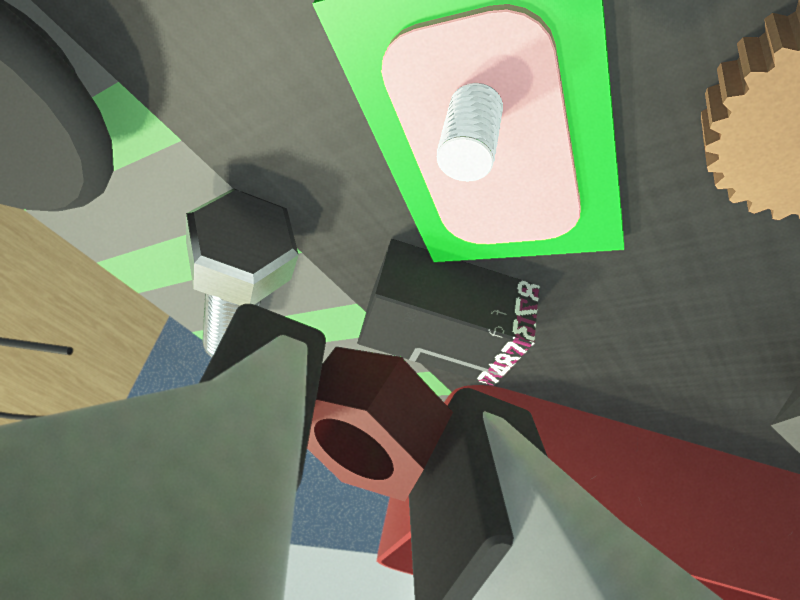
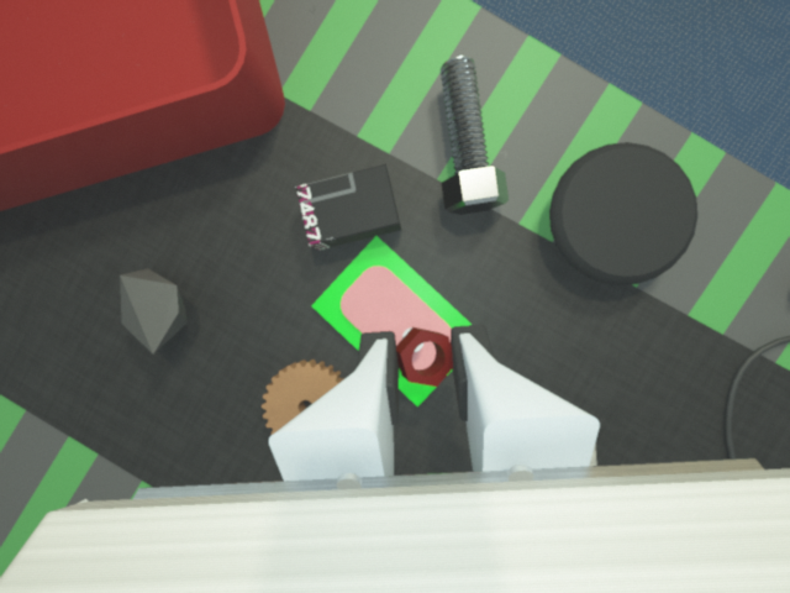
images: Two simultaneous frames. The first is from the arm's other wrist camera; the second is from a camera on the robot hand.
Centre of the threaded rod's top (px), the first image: [464, 161]
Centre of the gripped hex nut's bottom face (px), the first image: [386, 396]
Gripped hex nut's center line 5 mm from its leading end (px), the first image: [367, 427]
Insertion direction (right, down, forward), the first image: [0.21, -0.80, 0.56]
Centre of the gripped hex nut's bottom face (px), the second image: [420, 353]
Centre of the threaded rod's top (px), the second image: [412, 341]
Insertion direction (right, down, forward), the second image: [0.06, -0.01, 1.00]
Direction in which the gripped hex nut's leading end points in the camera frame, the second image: [-0.25, -0.06, 0.97]
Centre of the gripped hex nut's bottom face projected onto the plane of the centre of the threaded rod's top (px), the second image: [420, 338]
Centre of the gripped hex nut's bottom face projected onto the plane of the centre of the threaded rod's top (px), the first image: [444, 156]

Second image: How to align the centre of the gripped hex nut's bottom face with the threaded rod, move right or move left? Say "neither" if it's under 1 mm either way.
Left

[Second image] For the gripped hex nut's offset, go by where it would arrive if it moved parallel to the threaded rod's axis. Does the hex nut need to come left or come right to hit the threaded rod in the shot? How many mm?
Left, 3.2 mm

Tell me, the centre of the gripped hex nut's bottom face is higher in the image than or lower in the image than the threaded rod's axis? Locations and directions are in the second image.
Higher

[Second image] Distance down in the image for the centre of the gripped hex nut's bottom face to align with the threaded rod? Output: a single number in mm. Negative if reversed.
1.2

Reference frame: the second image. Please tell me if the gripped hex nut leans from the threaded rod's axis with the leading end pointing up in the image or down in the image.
Up

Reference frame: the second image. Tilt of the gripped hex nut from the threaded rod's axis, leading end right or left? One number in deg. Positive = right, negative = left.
-18

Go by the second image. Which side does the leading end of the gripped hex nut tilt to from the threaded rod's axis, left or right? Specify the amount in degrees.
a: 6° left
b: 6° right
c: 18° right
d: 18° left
d
